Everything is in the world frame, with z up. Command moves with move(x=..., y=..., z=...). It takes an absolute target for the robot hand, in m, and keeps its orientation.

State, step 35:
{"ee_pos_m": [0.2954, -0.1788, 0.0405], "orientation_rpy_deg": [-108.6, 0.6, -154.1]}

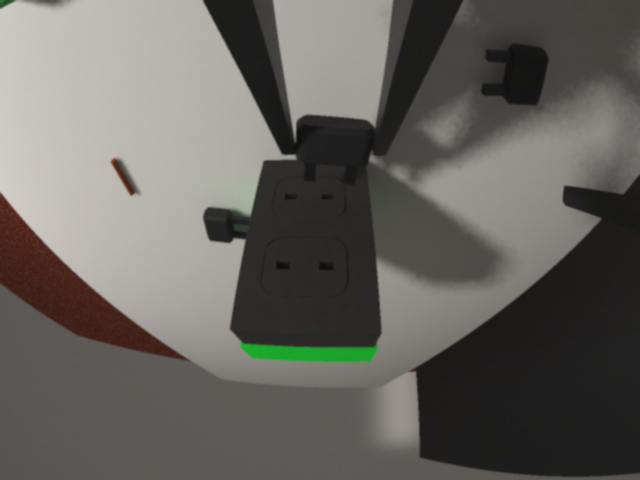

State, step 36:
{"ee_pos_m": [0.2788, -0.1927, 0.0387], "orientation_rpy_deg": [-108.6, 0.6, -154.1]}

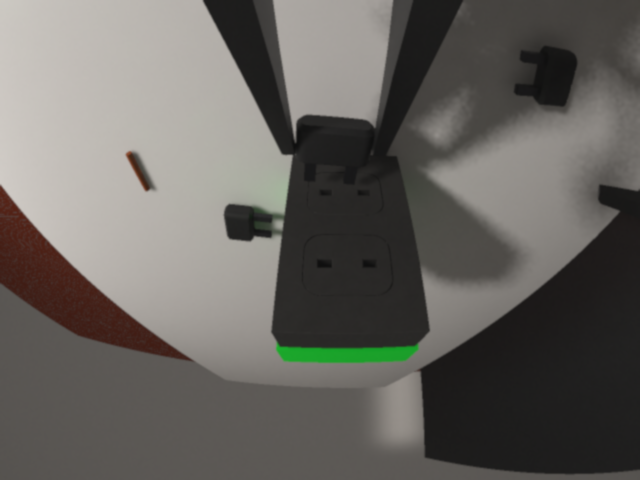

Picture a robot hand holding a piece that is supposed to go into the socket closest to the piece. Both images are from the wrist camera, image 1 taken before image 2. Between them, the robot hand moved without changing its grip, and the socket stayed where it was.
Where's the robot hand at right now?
[0.2788, -0.1927, 0.0387]
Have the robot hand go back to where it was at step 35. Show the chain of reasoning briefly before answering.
Now at [0.2788, -0.1927, 0.0387]
Move by [0.0166, 0.0139, 0.0018]
x: 0.2788 + 0.0166 = 0.2954
y: -0.1927 + 0.0139 = -0.1788
z: 0.0387 + 0.0018 = 0.0405
Final answer: move(x=0.2954, y=-0.1788, z=0.0405)
